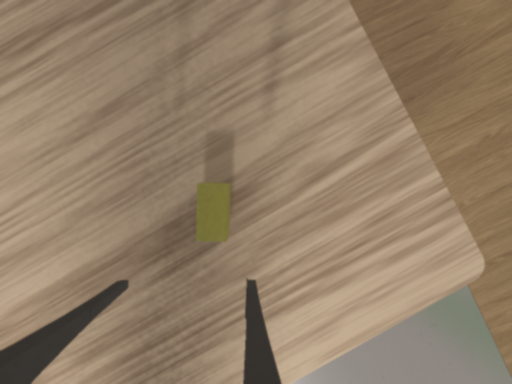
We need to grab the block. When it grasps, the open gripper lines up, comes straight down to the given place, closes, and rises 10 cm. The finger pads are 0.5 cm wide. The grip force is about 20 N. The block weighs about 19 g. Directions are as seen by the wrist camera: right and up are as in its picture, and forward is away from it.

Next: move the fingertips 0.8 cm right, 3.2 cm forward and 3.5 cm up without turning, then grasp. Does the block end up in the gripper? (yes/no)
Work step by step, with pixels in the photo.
Open fingertips: (166, 212) and (261, 212)
Their height above the table: 3.2 cm
Way in: clear.
Between the pads: nothing. They close 0.7 cm short of it.
Answer: no
